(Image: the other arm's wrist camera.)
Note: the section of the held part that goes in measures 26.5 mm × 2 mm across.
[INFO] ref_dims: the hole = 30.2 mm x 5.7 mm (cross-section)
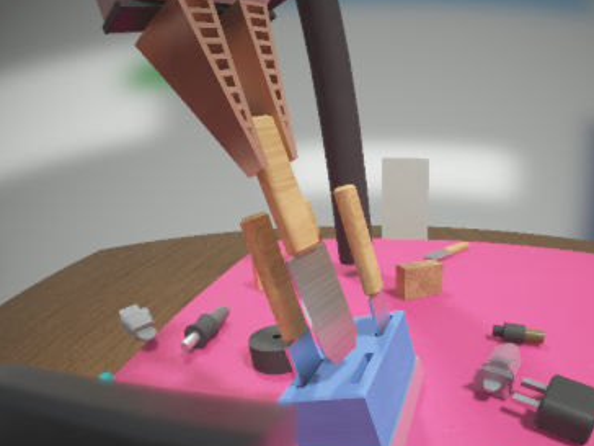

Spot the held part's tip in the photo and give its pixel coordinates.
[346, 355]
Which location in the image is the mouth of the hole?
[361, 367]
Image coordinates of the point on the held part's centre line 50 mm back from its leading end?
[309, 261]
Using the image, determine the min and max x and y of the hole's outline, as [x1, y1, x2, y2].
[347, 352, 374, 384]
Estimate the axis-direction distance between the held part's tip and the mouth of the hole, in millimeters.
8.8 mm
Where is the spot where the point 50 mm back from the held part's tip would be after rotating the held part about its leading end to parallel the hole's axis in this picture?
[314, 260]
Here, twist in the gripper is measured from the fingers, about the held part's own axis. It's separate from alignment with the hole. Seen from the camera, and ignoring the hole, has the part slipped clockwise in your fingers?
Yes
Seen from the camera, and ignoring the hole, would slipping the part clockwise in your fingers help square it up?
No
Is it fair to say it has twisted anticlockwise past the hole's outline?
No
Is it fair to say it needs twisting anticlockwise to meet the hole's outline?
Yes
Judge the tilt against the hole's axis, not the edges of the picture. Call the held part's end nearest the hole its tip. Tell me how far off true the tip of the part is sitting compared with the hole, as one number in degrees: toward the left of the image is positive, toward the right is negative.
-2.9°
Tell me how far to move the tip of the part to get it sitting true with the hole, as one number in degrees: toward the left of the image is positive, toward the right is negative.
2.9°
